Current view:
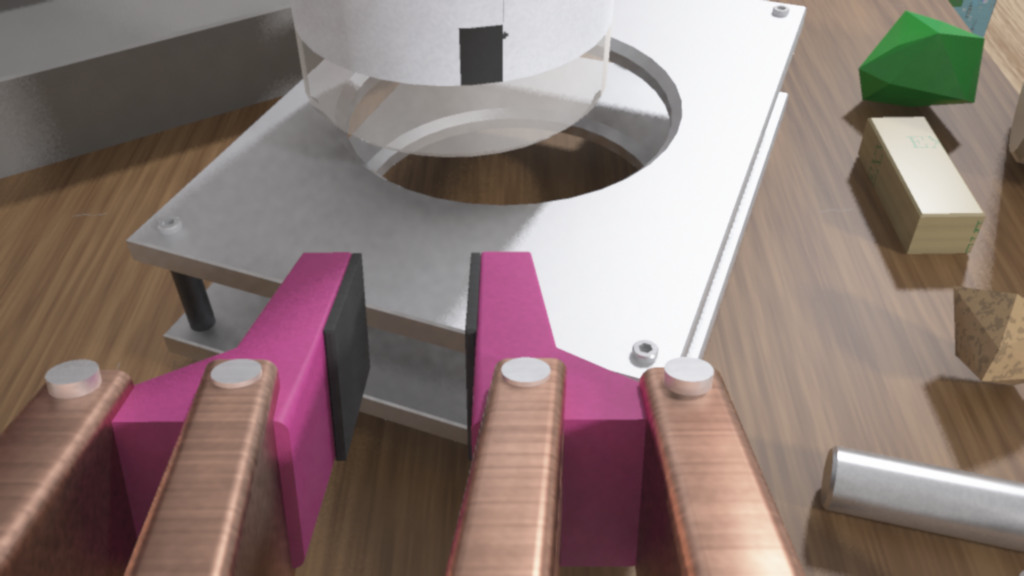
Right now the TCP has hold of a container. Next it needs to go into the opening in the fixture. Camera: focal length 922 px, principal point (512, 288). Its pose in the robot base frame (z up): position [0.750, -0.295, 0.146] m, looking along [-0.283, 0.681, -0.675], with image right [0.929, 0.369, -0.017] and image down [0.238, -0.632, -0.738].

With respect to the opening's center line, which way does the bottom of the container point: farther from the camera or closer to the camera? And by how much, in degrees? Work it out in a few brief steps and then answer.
If it were straight, the container would be seen about 61° from end-on
It's seen about 61° from end-on
Its top leans 61 - 61 = 0°
So: 0°

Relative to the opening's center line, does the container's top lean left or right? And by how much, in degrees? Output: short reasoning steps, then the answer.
Bottom at (456, 77)
10 mm back along its center line: (455, 32)
If it were straight, that would be at (453, 32)
The difference has a component of 1.3 px right
At about 5.13 px/mm, that's 1.3 / 5.13 = 0.3 mm
Its top leans asin(0.3 / 10) = 2° that way, so its bottom points left
So: 2° right

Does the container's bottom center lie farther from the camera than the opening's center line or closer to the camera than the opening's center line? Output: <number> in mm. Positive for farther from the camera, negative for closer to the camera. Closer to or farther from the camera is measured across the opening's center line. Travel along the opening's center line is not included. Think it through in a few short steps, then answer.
Bottom at (456, 77), opening at (508, 100)
Gap along the axis ≈ 7.8 mm
Pushed straight in, it lands at (458, 111)
Its miss has a component of 9.0 px closer to the camera
Scale that way ≈ 2.52 px/mm
Offset = 9.0 / 2.52 = 3.6 mm
So: -3.6

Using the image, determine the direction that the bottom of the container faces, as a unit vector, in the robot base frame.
[-0.02, -0.01, -1.00]

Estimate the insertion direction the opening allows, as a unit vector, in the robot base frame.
[0.00, 0.00, -1.00]

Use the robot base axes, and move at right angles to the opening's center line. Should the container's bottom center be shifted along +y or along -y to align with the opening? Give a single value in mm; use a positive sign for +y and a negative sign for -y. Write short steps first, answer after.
Move right ≈ 10.5 mm, along [0.91, 0.41, 0.00]
Move farther from the camera ≈ 3.6 mm, along [-0.41, 0.91, 0.00]
y: 10.5 × 0.41 + 3.6 × 0.91 = 7.6 mm
So: 7.6

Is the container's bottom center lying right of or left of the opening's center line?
left

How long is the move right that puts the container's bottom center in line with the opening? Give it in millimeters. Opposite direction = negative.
10.5

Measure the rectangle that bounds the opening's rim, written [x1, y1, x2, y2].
[346, 25, 671, 198]

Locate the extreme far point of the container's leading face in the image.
(456, 14)

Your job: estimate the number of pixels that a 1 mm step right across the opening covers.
4.7

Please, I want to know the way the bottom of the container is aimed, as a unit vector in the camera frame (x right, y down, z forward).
[-0.01, 0.74, 0.67]

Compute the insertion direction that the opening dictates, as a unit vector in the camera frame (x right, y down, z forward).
[0.02, 0.74, 0.68]

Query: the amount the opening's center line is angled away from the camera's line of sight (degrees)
59
